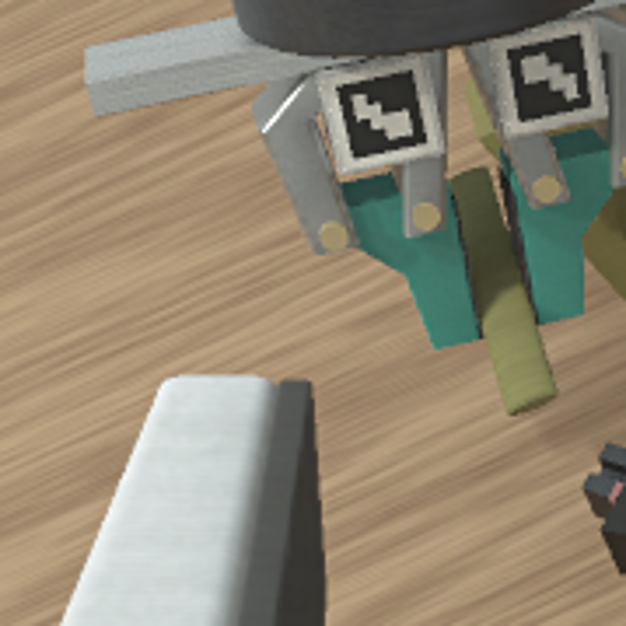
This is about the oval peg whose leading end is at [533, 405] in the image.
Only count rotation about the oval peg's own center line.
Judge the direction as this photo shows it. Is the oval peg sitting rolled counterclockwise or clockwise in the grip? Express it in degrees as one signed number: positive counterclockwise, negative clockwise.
17
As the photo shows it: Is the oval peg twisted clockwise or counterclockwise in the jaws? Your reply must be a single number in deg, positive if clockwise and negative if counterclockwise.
-17
